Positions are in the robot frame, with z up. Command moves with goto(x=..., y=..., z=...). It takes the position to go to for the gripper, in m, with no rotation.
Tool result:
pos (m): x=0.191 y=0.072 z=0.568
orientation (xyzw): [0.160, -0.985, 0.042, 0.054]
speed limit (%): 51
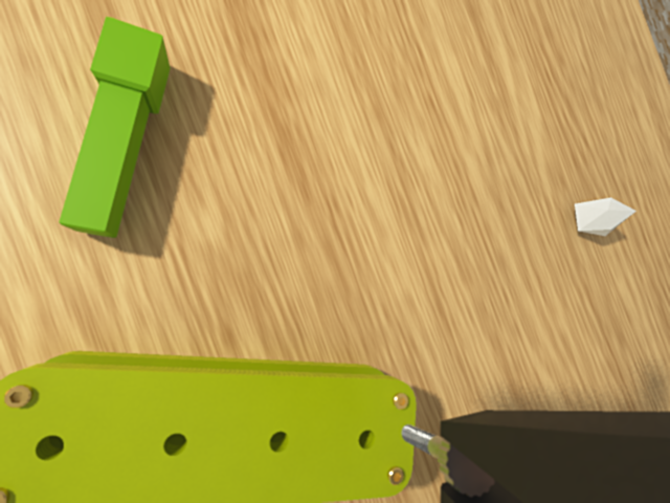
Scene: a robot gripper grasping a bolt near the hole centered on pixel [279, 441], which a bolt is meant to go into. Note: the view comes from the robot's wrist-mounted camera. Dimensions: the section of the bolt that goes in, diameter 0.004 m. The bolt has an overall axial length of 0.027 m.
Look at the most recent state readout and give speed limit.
51%
